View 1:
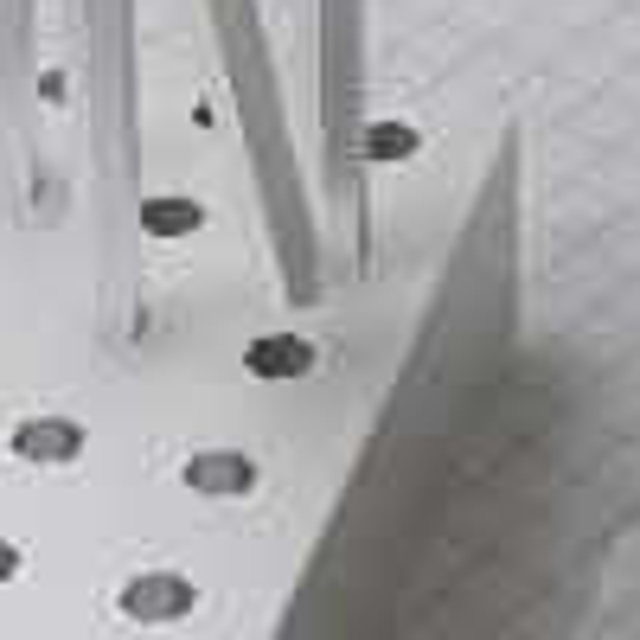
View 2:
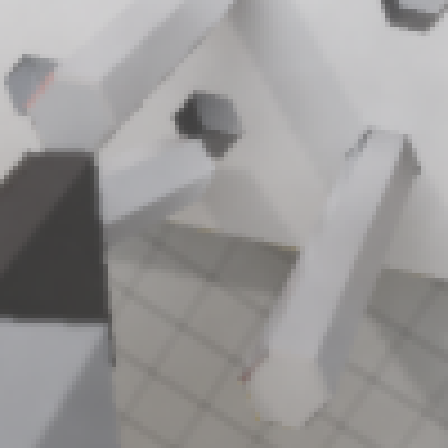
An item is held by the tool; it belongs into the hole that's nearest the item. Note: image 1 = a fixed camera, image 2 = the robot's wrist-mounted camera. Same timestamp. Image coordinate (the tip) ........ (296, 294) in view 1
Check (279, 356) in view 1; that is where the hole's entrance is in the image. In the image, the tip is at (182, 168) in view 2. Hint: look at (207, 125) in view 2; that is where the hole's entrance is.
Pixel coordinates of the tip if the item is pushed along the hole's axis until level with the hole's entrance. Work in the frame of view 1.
(297, 362)
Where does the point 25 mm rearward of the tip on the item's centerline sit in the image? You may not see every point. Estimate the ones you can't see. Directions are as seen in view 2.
(118, 197)
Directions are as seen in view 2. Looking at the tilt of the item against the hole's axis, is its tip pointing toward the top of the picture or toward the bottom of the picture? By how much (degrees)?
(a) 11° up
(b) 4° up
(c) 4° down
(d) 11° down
d
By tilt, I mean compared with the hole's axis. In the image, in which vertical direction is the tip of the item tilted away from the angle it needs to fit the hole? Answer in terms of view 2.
Down
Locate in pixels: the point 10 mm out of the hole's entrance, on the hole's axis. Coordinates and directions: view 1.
(277, 289)
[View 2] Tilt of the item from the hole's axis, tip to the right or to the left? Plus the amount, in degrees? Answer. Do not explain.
Right, 2°
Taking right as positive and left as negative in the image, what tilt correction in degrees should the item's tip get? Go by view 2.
-2°
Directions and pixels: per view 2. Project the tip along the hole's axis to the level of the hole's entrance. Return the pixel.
(201, 142)
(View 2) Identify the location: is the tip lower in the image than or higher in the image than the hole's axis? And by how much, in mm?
Lower, 2.3 mm
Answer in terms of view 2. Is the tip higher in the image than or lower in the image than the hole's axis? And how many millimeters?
Lower, 2.3 mm
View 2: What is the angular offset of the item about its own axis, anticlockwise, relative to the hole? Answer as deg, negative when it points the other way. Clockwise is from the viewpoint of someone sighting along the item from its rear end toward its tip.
11
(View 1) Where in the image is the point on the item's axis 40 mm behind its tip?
(223, 23)
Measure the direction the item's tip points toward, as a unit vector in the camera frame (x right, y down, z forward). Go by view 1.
[0.22, 0.84, 0.50]
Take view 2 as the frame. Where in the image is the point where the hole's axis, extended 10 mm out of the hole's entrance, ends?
(189, 149)
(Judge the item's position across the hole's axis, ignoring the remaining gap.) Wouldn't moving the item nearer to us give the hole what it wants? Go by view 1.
No
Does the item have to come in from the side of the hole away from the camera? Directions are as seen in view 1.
No
